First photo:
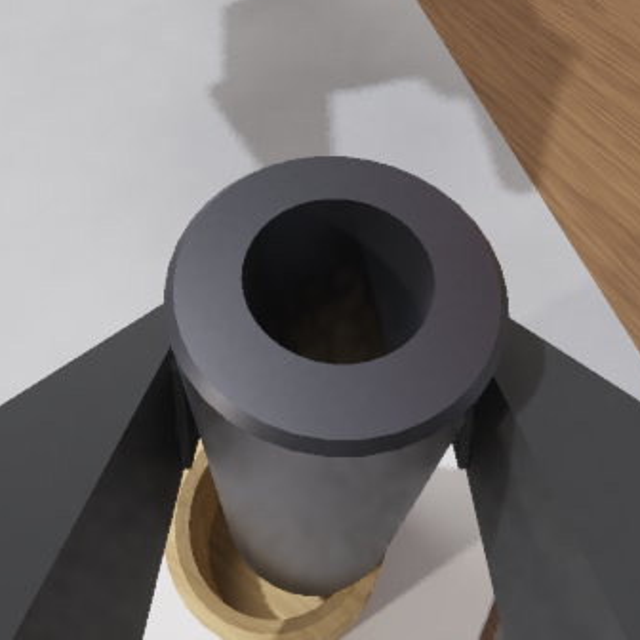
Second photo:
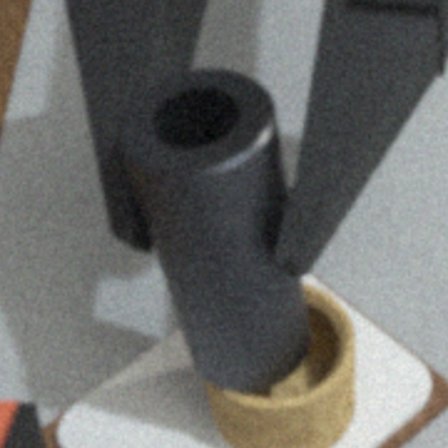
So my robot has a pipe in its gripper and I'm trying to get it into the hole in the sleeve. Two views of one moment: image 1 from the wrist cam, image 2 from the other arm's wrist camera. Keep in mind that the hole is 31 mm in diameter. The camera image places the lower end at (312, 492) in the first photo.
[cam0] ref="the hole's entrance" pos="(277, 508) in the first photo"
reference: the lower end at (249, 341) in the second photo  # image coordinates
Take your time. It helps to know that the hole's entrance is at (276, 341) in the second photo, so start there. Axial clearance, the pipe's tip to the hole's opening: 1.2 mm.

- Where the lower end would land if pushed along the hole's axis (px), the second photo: (250, 344)
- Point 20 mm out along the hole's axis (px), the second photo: (270, 289)
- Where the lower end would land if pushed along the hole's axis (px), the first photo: (313, 494)
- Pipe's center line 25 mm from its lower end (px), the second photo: (233, 274)
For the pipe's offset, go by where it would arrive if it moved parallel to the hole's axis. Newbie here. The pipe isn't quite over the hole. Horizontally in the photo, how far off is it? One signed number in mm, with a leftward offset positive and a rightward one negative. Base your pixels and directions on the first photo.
-6 mm
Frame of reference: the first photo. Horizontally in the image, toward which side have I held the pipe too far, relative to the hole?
The right.
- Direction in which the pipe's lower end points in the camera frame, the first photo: [-0.05, 0.66, 0.75]
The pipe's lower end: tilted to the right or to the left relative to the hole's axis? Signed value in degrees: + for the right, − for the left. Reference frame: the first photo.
-3
